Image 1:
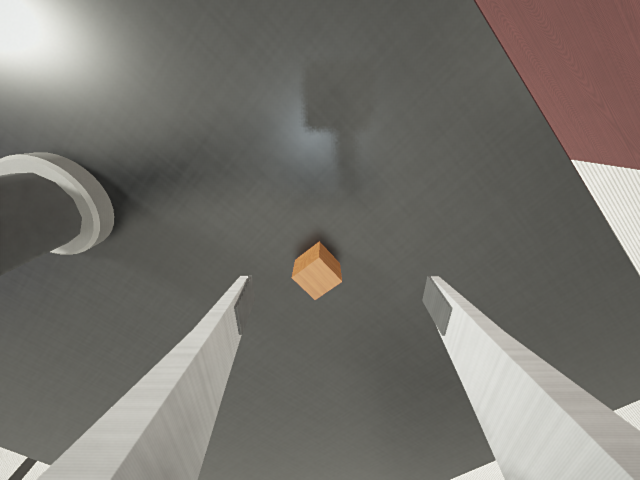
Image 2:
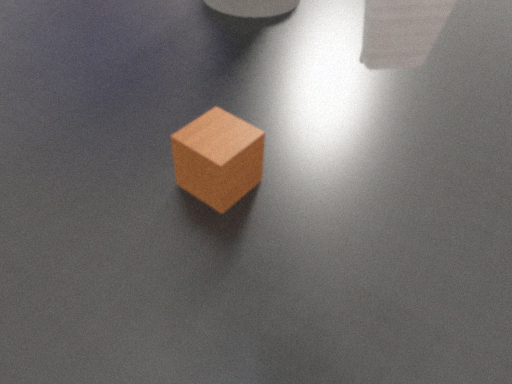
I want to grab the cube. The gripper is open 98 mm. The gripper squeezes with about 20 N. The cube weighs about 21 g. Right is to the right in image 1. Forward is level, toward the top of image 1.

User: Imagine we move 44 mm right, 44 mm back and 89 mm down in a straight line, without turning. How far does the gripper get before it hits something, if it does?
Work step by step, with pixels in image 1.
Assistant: Path of the gripper's tip: [338, 287] to [377, 270]
Height above the table: 105 mm to 16 mm
After 89 mm, a finger hits the cube at [316, 280].
Answer: About 89 mm
